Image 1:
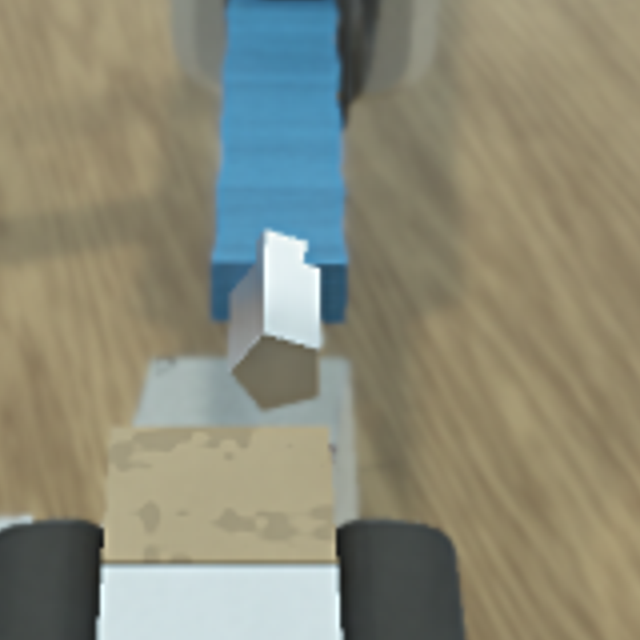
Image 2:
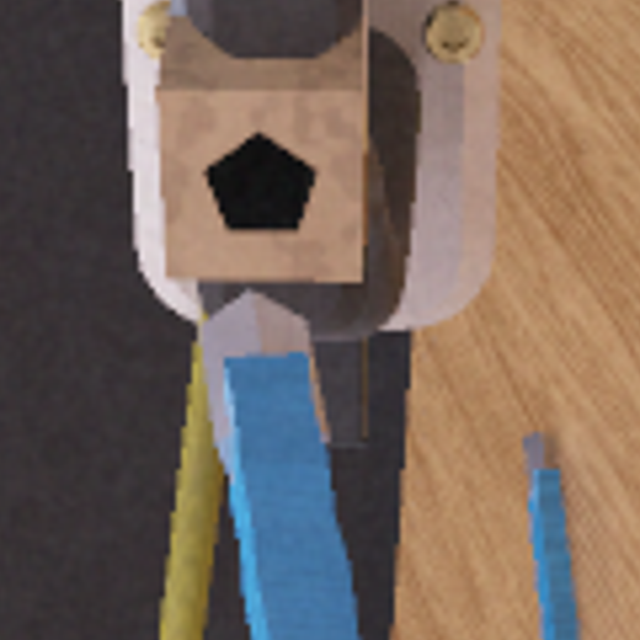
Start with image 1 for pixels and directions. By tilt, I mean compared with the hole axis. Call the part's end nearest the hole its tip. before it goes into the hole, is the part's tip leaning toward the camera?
yes

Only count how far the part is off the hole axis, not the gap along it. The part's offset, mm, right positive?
3.7 mm

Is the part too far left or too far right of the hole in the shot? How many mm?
Right, 3.7 mm

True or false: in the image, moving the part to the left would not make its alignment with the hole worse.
True
